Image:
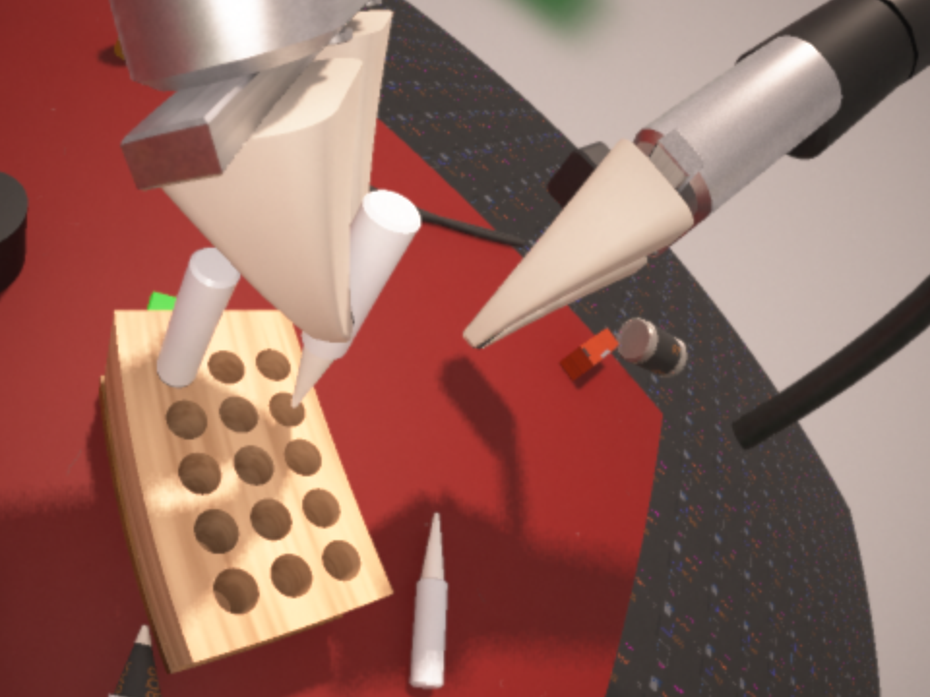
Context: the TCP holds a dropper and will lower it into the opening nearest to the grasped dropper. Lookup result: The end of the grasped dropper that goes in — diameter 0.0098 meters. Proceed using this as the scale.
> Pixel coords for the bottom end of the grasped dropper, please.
(294, 405)
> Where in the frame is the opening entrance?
(287, 409)
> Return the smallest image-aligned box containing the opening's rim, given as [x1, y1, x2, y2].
[268, 392, 305, 427]
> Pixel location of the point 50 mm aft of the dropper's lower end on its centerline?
(348, 292)
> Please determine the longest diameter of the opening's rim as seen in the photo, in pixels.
40 px
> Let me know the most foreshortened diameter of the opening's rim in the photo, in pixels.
32 px
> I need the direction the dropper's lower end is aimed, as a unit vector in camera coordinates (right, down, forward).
[-0.48, 0.52, 0.70]
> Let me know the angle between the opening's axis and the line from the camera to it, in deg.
37°
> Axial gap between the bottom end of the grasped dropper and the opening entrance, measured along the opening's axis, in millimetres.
3.1 mm
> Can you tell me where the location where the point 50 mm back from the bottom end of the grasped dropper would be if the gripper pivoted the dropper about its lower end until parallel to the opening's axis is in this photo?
(376, 299)
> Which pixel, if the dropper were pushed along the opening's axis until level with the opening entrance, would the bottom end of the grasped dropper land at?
(290, 410)
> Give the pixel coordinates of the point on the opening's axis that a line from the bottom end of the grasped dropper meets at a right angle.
(291, 404)
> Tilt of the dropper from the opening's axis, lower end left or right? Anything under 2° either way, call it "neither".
right
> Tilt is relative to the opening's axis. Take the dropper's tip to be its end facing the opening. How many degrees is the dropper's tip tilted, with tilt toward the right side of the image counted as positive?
7°
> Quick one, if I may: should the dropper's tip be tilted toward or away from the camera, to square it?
Toward
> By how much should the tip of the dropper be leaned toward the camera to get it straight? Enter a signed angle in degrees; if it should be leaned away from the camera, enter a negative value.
4°
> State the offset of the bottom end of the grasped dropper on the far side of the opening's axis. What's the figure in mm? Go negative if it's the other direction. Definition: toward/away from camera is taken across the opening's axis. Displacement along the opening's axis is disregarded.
0.5
